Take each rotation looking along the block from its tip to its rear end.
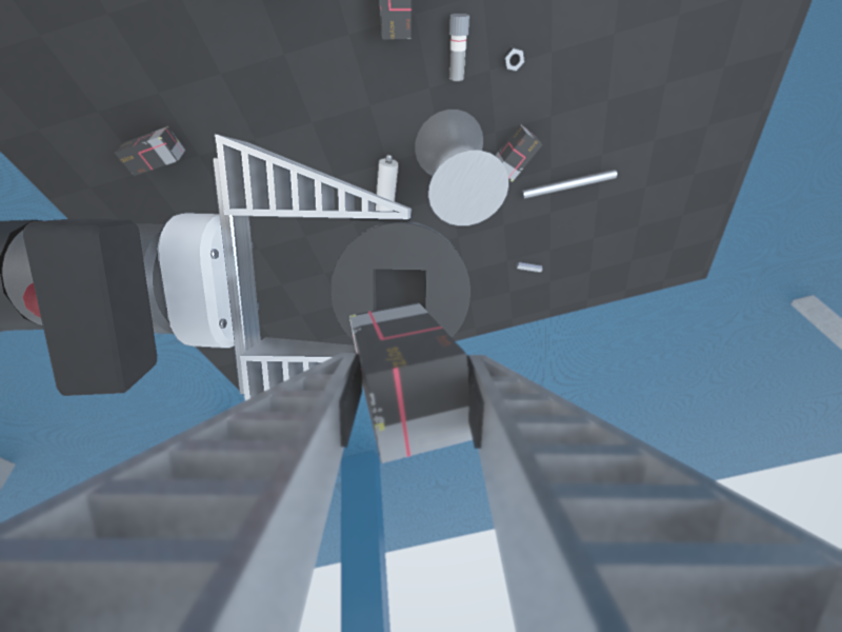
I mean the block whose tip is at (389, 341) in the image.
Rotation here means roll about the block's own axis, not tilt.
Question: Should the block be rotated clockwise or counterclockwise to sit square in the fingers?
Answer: Counterclockwise
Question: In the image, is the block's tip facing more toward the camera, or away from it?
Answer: Away
